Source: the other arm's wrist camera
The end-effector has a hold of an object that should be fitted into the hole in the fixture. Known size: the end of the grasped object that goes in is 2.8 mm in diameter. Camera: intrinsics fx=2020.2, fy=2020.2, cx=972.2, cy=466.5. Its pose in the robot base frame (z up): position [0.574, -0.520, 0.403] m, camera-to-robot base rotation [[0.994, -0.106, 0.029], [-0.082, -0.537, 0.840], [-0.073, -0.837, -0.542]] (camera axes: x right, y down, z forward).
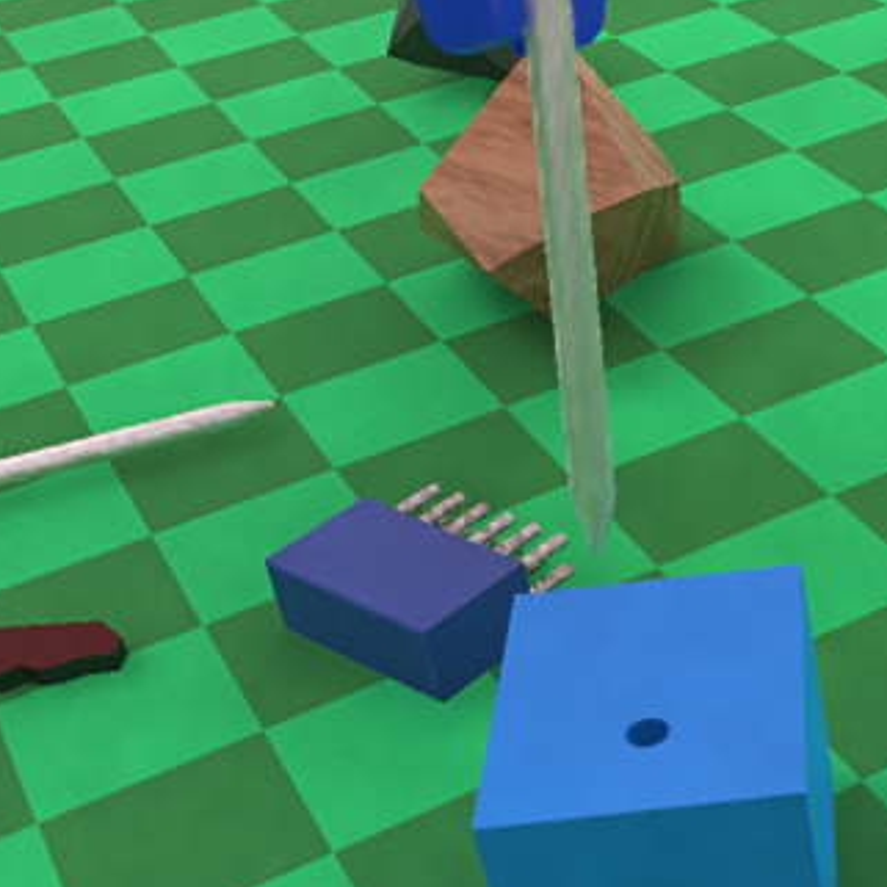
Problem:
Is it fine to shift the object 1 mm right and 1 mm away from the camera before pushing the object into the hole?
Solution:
No. Swing the object's top 6° left and 6° toward the camera, pivoting on its lower end. Then make that move, and guide it straight in.
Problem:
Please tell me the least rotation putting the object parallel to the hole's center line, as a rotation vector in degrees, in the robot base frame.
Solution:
[7, -5, 0]
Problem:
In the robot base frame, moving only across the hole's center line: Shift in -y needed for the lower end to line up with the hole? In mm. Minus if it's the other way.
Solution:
-1
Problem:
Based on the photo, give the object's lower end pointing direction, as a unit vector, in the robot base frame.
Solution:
[-0.08, -0.11, -0.99]
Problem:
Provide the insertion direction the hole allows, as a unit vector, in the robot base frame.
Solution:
[0.00, 0.00, -1.00]
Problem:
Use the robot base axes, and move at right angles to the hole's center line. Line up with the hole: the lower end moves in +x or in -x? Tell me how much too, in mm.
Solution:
0 mm
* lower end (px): x=598, y=556
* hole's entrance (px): x=647, y=732
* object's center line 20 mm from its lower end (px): x=571, y=266
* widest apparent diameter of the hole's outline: 46 px
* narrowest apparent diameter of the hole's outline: 28 px
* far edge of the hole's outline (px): x=644, y=718
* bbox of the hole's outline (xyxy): [625, 717, 670, 747]
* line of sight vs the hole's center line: 51°
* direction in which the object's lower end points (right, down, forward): [0.00, 0.90, 0.44]
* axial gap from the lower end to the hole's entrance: 16 mm
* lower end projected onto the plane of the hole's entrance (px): x=639, y=746
